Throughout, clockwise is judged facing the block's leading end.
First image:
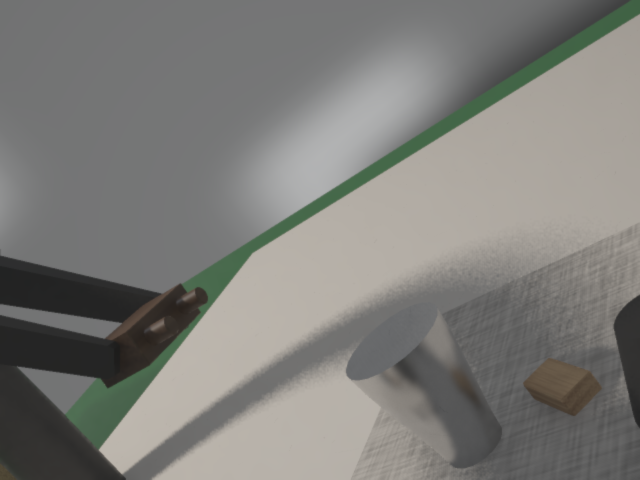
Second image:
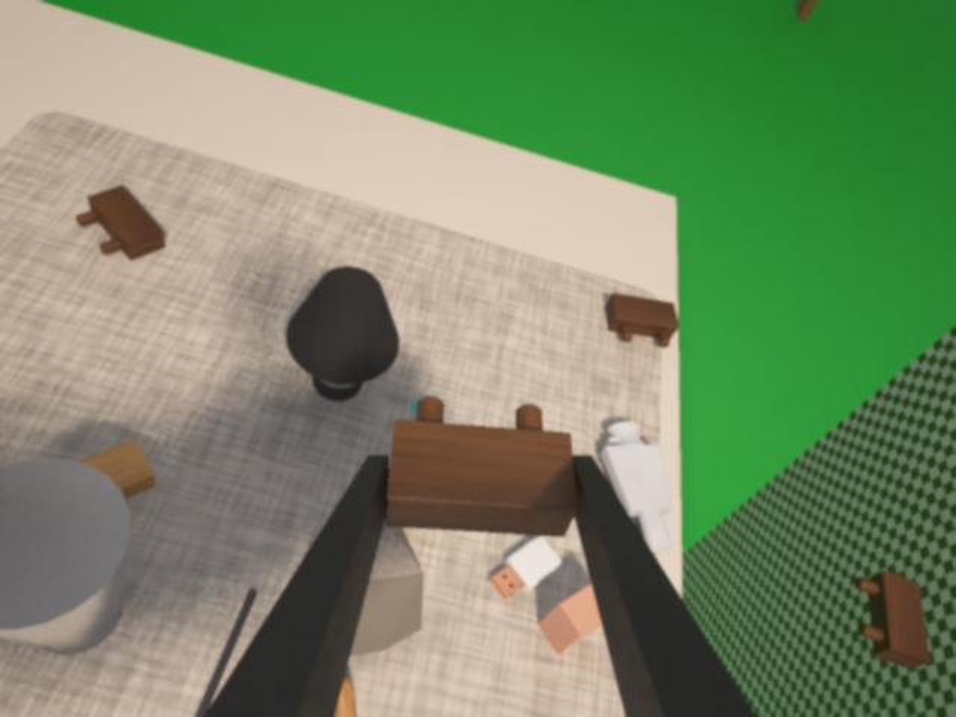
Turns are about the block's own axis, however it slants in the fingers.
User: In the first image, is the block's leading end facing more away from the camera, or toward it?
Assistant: Toward

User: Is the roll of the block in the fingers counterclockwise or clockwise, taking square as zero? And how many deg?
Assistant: 8° counterclockwise
